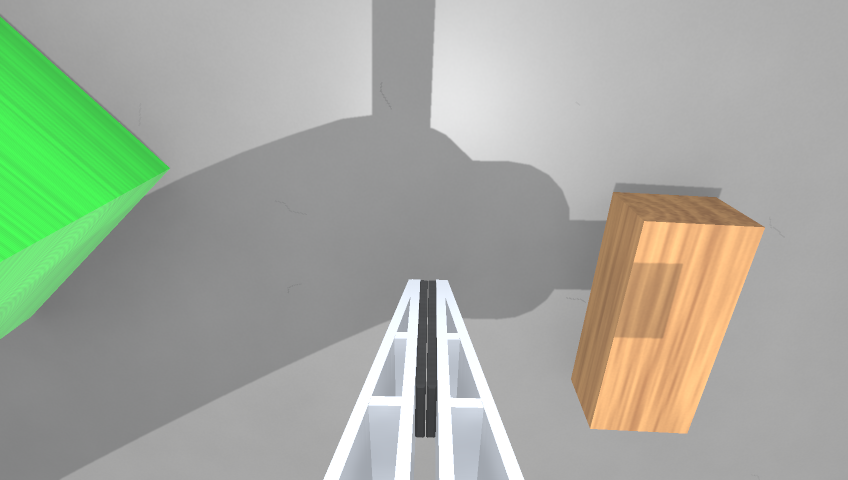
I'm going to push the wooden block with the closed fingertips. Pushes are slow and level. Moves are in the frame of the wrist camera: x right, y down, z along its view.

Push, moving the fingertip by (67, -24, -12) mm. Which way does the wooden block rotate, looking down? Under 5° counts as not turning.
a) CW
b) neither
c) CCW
a

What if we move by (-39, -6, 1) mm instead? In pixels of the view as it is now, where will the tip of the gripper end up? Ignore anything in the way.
(301, 281)

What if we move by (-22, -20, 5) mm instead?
(358, 237)

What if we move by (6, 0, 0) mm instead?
(446, 302)

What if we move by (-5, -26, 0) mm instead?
(412, 218)
